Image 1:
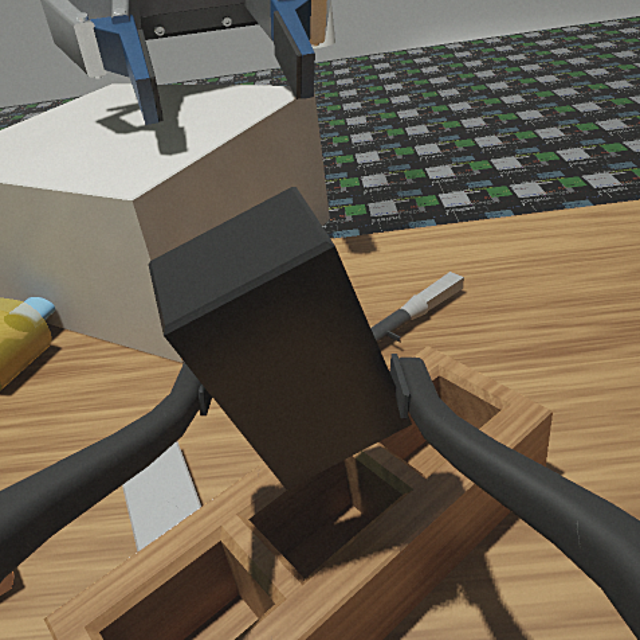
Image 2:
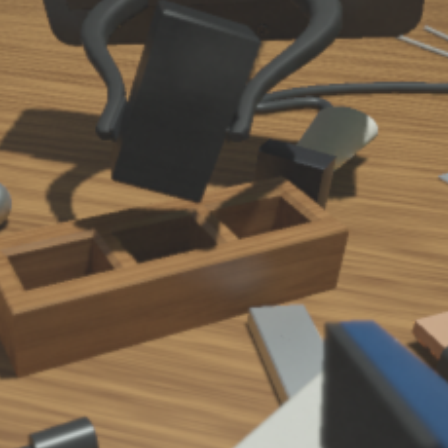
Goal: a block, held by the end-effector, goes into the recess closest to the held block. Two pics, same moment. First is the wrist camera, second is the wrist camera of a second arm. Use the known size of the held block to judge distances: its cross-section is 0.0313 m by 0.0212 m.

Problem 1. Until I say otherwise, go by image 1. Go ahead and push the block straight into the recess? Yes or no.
No. Tilt the block's upper end 14° to the right and 10° away from the viewer, pivoting on its tip. Turn it 23° anticlockwise, as seen from its upper end. Shift the block 5.2 mm to the left and 3.2 mm toward the viewer. Then guide it straight in.

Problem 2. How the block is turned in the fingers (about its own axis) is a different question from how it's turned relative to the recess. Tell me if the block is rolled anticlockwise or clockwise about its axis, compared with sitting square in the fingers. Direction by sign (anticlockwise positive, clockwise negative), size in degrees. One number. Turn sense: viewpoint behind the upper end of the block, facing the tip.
20

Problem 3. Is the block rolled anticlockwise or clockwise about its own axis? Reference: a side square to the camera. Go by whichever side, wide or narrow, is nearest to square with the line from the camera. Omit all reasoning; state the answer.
clockwise
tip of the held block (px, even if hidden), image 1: [334, 423]
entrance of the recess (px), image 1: [324, 501]
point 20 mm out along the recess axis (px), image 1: [315, 446]
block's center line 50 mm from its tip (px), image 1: [247, 276]
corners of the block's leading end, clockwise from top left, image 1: [267, 422], [373, 367], [407, 425], [290, 486]
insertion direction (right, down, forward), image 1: [0.13, 0.83, 0.55]
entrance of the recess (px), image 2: [166, 234]
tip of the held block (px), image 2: [153, 181]
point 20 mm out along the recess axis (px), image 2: [169, 186]
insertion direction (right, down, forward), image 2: [-0.02, 0.81, 0.58]
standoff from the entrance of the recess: 23.0 mm
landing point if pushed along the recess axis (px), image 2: [150, 237]
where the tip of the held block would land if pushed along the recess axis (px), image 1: [343, 488]
